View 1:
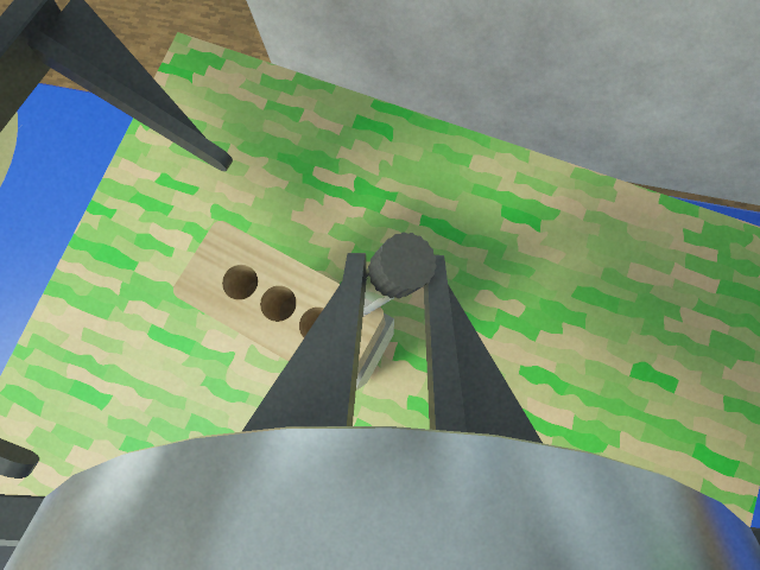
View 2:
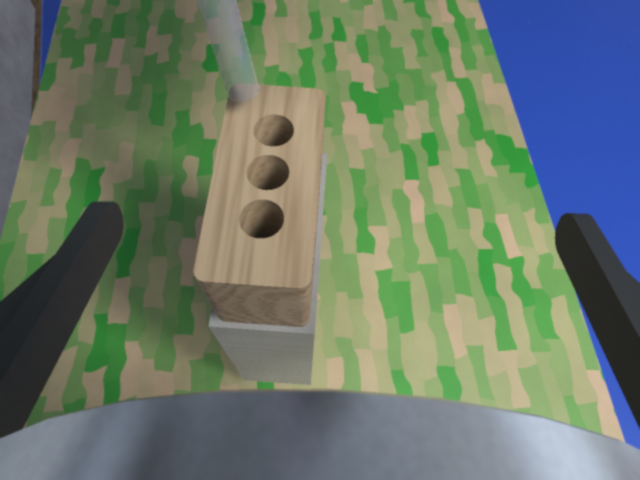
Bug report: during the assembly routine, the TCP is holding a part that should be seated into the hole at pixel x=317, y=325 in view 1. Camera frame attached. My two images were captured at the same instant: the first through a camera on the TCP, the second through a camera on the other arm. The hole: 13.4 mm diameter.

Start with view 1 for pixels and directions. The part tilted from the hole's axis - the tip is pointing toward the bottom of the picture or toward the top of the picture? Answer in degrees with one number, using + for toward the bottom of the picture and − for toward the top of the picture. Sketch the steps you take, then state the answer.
Tip at [348, 309]
50 mm back along its center line: [389, 276]
If it were straight, that would be at [327, 284]
The difference has a component of 9.3 px toward the top of the picture
At about 4.07 px/mm, that's 9.3 / 4.07 = 2.3 mm
Its back end leans asin(2.3 / 50) = 3° that way, so its tip points toward the bottom of the picture
So: 3
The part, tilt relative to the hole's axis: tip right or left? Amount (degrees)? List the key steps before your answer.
Tip at [348, 309]
50 mm back along its center line: [389, 276]
If it were straight, that would be at [327, 284]
The difference has a component of 61.0 px right
At about 4.14 px/mm, that's 61.0 / 4.14 = 14.7 mm
Its back end leans asin(14.7 / 50) = 17° that way, so its tip points left
So: 17° left
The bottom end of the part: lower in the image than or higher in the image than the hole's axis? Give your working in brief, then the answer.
Tip at [348, 309], hole at [317, 325]
Gap along the axis ≈ 7.1 mm
Pushed straight in, it lands at [350, 311]
Its miss has a component of 13.4 px toward the top of the picture
Scale that way ≈ 2.74 px/mm
Offset = 13.4 / 2.74 = 4.9 mm
So: Higher
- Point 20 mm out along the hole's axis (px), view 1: [306, 319]
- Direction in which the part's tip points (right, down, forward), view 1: [-0.27, 0.21, 0.94]
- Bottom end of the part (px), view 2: [244, 94]
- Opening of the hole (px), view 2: [273, 130]
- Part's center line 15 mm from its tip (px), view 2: [231, 50]
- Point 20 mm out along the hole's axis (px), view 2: [269, 85]
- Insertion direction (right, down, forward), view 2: [-0.03, 0.44, 0.90]
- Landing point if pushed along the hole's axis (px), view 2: [246, 109]
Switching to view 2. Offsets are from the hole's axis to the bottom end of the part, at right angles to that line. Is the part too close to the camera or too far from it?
Too far
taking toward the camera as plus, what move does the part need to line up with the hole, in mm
+10.0 mm
